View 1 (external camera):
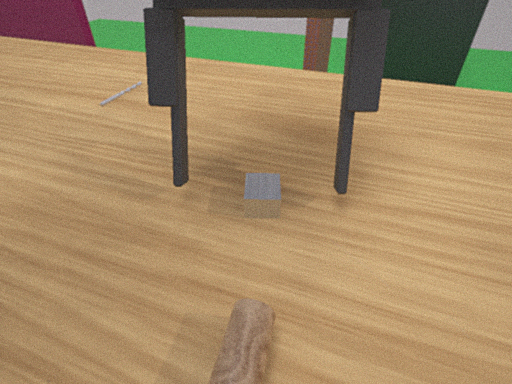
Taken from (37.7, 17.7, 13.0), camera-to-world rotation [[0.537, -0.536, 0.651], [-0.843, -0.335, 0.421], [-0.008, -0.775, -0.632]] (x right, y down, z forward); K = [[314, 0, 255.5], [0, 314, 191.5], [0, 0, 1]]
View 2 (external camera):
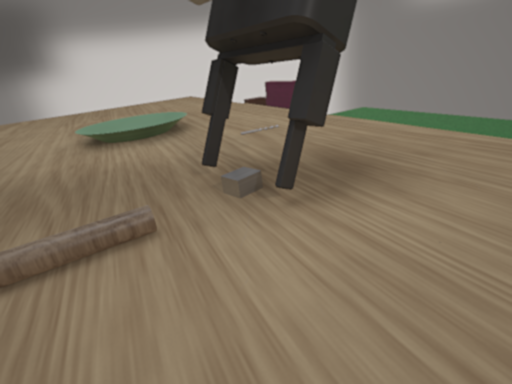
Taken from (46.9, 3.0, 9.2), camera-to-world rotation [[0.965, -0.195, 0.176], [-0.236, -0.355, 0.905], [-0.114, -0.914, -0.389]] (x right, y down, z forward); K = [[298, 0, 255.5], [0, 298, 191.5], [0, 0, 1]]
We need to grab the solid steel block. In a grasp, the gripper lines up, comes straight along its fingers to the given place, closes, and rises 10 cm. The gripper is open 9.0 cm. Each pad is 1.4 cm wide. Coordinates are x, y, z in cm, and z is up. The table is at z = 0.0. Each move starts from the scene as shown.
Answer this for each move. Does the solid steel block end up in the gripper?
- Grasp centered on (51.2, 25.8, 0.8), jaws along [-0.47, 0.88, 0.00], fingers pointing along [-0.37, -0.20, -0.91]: Yes
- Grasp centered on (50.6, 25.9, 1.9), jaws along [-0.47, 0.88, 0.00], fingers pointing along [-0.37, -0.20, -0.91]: No
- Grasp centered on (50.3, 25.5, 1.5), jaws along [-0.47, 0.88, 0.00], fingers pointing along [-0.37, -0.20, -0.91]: Yes
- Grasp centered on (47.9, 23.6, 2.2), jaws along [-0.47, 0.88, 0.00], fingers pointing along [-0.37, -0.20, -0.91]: No
